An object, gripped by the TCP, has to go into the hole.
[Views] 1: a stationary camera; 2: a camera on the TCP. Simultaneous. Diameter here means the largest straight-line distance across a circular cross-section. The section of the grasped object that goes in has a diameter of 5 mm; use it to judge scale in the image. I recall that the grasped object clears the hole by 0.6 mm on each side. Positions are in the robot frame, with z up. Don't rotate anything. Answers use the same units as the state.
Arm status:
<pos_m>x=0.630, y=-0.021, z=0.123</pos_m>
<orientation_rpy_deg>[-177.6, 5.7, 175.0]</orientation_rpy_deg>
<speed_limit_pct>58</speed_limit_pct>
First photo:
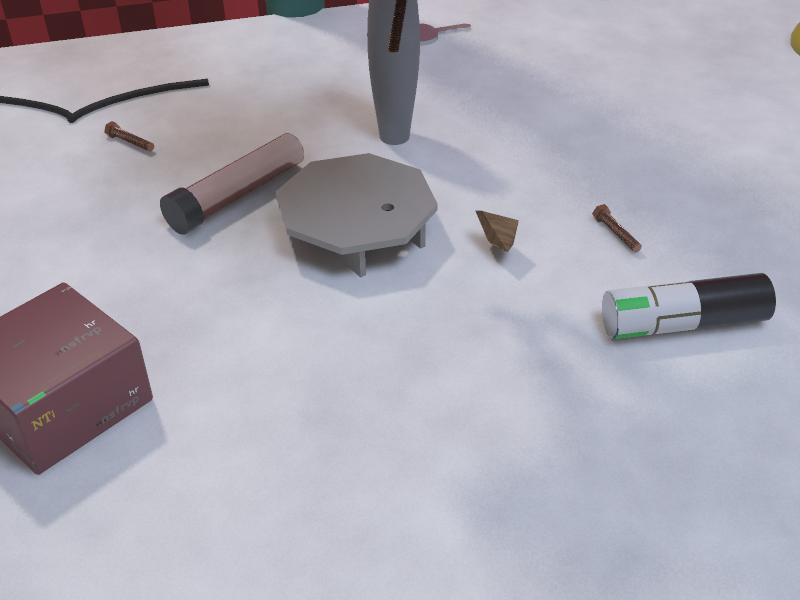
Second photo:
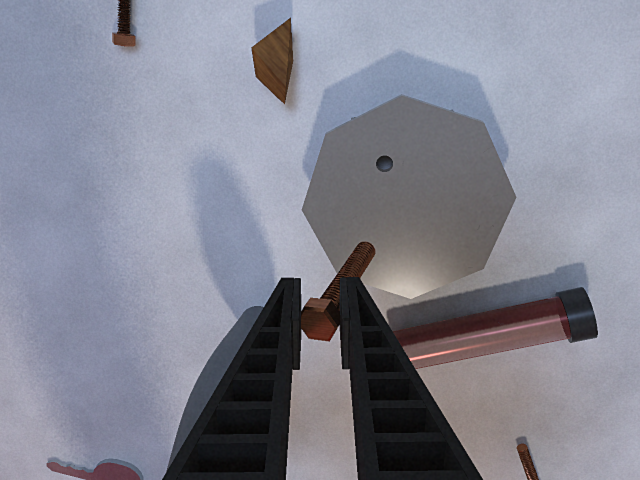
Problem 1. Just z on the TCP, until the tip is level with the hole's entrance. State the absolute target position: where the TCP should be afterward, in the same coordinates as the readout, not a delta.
x=0.630, y=-0.021, z=0.046

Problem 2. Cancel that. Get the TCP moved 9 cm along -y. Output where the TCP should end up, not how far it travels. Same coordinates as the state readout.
x=0.630, y=-0.111, z=0.123

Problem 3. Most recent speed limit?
58%
